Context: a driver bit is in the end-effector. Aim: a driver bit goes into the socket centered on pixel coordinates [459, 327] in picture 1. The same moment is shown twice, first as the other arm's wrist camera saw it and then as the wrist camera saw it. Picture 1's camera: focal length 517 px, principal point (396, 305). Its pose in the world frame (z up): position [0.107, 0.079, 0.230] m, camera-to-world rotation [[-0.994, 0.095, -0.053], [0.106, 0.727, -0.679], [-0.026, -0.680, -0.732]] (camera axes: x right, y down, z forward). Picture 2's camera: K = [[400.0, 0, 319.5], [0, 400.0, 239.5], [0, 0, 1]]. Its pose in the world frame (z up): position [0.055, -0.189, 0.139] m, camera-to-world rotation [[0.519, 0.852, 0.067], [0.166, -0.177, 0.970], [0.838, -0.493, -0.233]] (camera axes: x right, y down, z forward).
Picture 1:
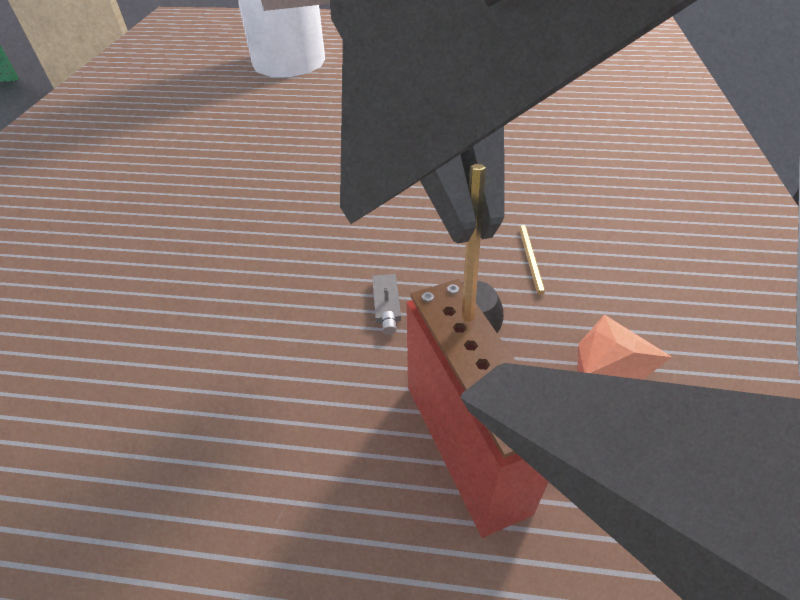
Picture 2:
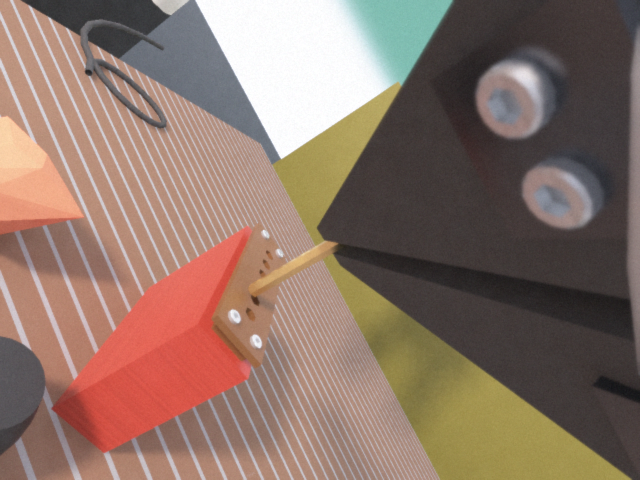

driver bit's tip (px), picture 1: (468, 318)
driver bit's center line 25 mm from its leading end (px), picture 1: (471, 265)
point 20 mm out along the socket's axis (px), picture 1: (463, 292)
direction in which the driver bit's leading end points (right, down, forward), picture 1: [0.03, 0.80, 0.59]
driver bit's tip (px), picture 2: (252, 290)
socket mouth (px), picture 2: (255, 299)
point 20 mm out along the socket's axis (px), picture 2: (299, 274)
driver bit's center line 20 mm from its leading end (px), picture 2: (293, 267)
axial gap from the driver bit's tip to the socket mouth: 0.0022 m
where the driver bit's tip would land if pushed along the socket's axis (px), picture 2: (247, 293)
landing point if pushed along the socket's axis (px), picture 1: (467, 322)
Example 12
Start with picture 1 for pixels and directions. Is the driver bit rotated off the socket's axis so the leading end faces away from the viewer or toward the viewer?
toward
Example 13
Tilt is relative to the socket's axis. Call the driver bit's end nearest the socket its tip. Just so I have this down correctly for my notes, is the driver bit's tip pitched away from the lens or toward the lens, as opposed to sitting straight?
Toward
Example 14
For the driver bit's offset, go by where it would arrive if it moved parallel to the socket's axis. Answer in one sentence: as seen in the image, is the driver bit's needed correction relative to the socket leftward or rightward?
Its needed correction is leftward.
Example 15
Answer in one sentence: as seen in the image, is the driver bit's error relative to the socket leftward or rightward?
Its error is rightward.
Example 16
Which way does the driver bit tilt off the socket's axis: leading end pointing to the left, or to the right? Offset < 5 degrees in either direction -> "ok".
ok
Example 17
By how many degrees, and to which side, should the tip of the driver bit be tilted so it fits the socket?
2° to the left
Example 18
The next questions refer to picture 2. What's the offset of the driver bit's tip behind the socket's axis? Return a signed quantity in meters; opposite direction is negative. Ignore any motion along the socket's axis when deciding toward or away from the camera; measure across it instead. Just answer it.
-0.0030
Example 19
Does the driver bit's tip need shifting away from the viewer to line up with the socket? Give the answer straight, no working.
yes
